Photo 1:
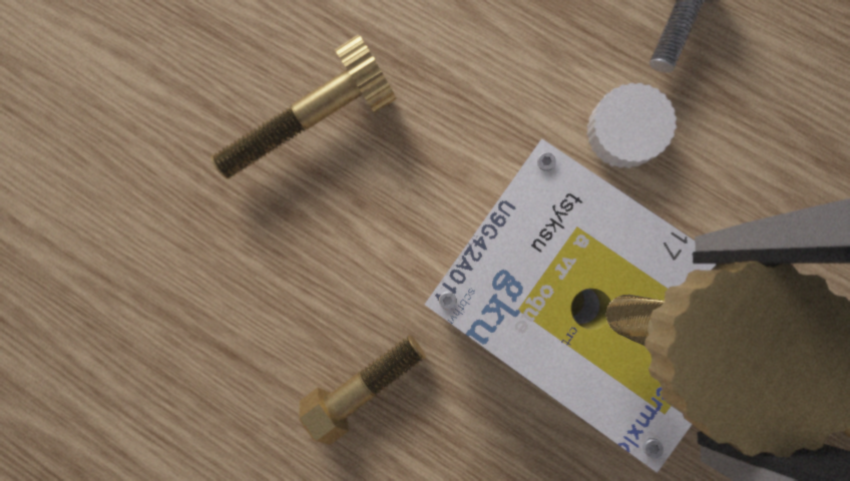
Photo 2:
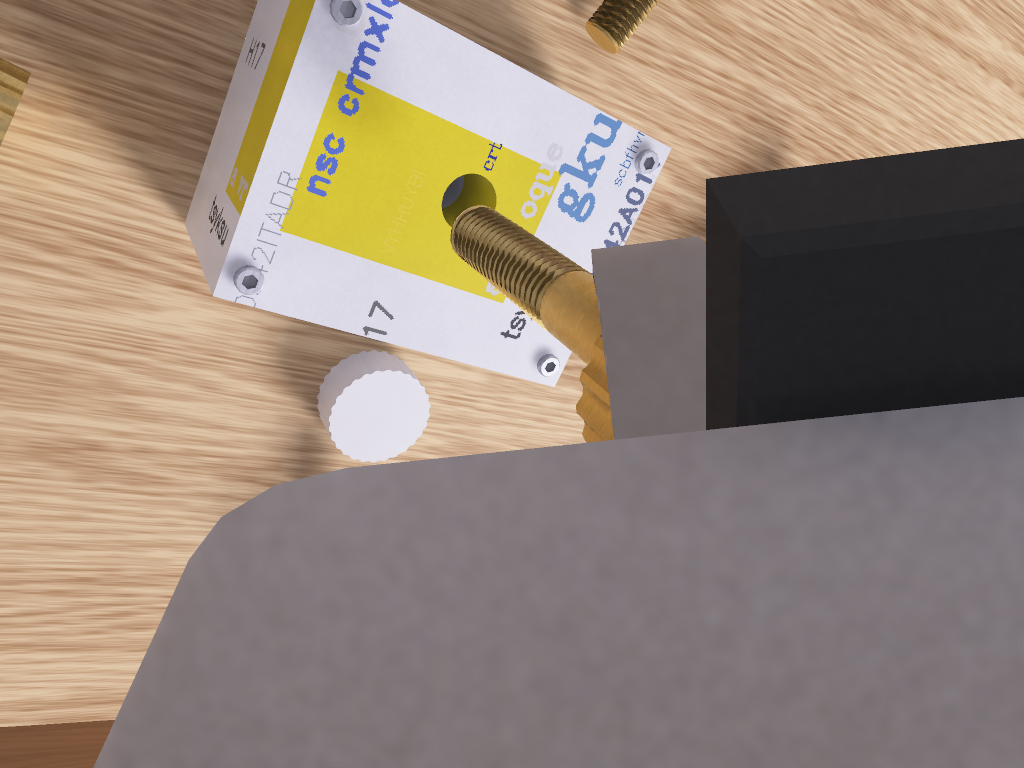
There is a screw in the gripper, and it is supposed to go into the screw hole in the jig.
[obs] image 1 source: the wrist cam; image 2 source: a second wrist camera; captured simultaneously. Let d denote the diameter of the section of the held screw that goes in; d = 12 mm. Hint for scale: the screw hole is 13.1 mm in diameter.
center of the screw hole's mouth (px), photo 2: (469, 203)
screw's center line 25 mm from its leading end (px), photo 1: (654, 323)
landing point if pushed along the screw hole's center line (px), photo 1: (611, 310)
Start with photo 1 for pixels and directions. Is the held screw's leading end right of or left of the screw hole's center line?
right
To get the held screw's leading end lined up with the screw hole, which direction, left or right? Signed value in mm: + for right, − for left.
-6.0
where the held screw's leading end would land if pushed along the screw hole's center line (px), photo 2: (444, 208)
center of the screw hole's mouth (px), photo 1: (591, 308)
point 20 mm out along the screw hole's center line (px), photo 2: (508, 230)
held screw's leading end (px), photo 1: (626, 315)
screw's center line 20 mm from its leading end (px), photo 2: (520, 266)
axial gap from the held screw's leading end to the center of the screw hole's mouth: 17.8 mm
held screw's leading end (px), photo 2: (476, 233)
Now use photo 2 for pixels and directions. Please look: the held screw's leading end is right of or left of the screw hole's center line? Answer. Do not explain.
left
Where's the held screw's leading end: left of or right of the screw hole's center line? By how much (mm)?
left, 6.0 mm
